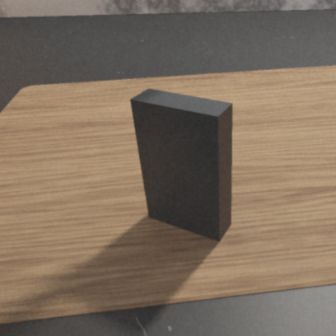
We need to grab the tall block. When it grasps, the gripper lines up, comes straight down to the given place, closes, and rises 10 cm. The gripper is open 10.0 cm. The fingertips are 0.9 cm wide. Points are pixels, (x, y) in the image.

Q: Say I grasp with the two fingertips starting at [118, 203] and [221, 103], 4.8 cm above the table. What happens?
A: It's held firmly, and lifts cleanly.
